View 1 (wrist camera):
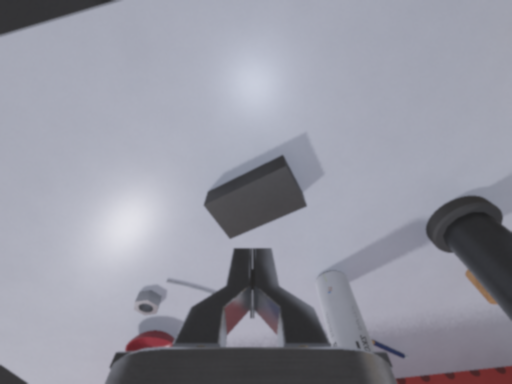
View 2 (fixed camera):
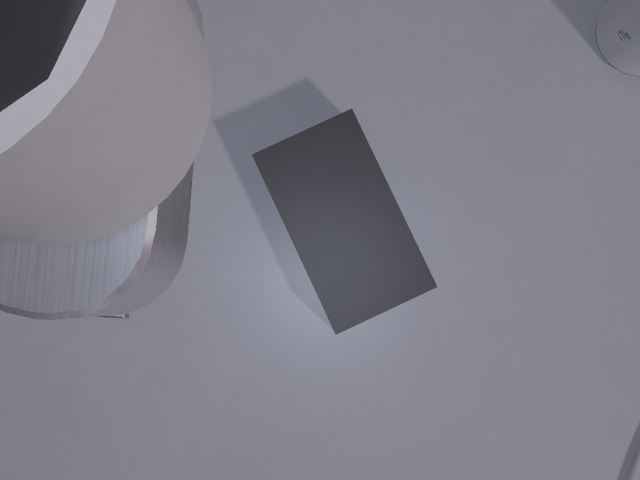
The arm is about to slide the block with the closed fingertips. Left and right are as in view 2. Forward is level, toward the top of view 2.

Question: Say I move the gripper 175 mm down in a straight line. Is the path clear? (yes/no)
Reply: yes
